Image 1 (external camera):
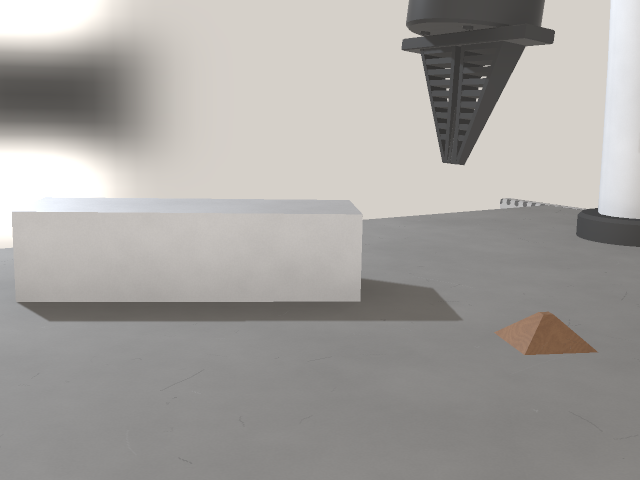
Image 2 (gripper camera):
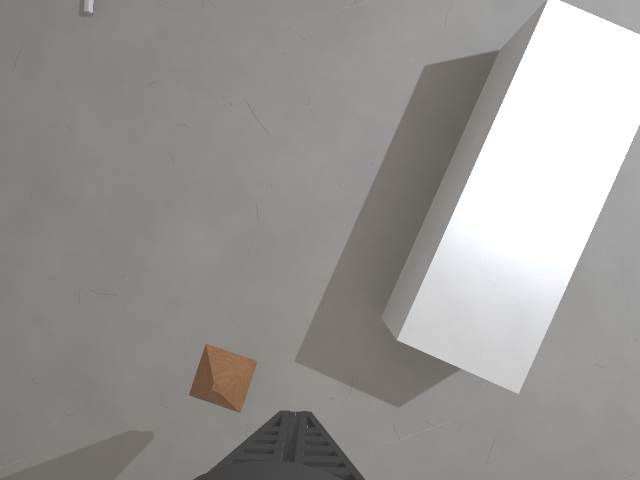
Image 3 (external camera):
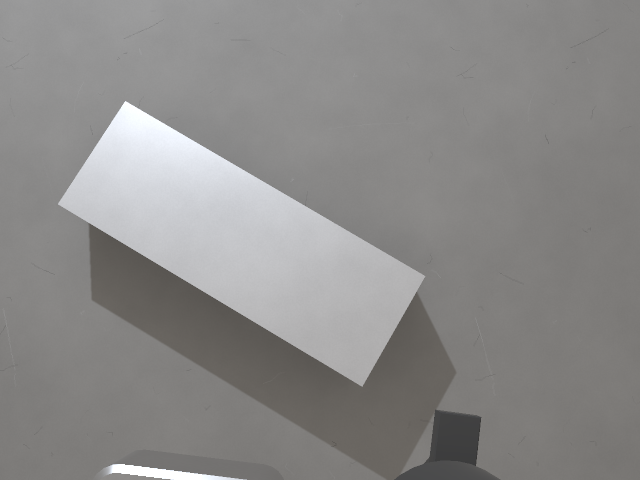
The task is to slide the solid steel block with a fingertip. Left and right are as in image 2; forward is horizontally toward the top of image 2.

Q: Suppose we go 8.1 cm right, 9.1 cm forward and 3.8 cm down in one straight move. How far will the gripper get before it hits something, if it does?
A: About 10.0 cm
